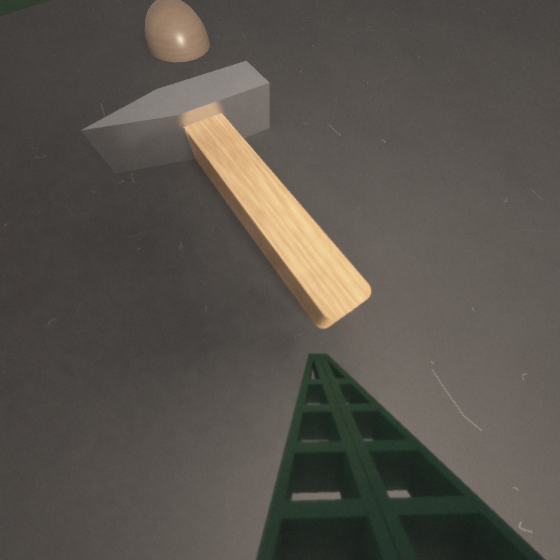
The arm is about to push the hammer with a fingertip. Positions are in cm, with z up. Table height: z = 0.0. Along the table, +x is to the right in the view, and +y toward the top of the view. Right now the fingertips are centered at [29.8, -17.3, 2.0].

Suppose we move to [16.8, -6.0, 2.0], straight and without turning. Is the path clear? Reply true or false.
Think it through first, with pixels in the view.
Path of the gripper's tip: [317, 357] to [89, 156]
Height above the table: 2.0 cm to 2.0 cm
Nothing is in the way.
Answer: true

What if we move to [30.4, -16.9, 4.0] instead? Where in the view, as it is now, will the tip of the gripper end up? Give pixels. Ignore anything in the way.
[345, 341]

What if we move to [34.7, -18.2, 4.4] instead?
[484, 380]
